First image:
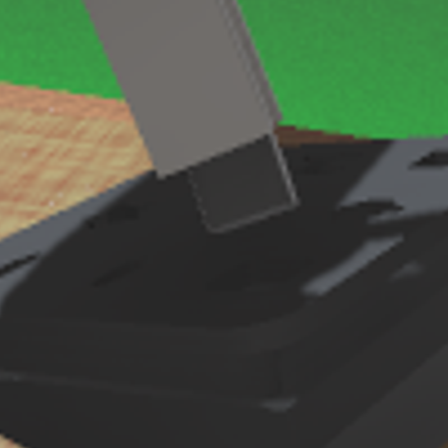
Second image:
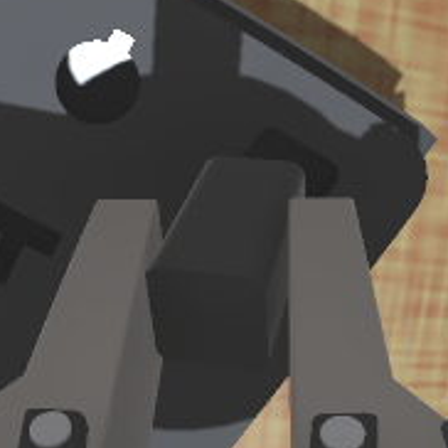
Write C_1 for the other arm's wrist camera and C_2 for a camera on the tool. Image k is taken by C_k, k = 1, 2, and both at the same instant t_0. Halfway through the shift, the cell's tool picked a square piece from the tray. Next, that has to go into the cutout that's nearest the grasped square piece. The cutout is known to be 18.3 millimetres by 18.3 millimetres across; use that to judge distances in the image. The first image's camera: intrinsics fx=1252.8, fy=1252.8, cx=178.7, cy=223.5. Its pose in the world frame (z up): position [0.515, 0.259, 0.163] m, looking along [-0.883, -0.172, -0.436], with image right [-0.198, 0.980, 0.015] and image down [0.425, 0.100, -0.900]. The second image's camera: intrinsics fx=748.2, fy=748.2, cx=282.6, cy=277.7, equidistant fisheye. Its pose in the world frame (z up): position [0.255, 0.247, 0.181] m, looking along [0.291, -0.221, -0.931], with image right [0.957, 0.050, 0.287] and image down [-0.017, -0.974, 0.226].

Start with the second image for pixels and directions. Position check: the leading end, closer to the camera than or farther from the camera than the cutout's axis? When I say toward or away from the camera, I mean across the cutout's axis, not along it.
closer

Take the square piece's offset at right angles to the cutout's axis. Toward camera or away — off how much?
2.2 mm toward the camera.

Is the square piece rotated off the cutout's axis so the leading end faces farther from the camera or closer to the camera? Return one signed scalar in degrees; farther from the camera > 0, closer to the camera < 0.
-4

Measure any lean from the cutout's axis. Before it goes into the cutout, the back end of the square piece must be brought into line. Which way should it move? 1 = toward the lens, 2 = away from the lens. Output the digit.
1

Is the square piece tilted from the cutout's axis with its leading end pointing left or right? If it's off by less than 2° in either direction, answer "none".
right

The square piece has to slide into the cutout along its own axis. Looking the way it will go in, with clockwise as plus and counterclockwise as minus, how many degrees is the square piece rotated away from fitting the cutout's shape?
-34°

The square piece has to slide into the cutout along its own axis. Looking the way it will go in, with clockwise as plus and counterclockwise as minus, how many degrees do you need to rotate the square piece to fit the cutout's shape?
+34°
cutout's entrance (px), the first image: (259, 274)
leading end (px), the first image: (254, 218)
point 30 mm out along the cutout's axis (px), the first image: (226, 129)
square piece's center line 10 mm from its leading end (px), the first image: (238, 171)
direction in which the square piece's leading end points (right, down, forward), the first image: [0.32, 0.94, -0.09]
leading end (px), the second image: (255, 202)
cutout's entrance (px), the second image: (279, 184)
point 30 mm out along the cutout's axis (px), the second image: (302, 257)
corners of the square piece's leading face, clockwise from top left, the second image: (203, 155), (305, 162), (305, 248), (210, 239)
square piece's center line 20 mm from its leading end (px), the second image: (228, 269)
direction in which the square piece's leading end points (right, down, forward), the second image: [0.19, -0.60, 0.78]
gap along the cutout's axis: 10.0 mm
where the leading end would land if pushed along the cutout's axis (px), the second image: (250, 181)
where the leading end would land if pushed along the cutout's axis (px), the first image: (265, 265)
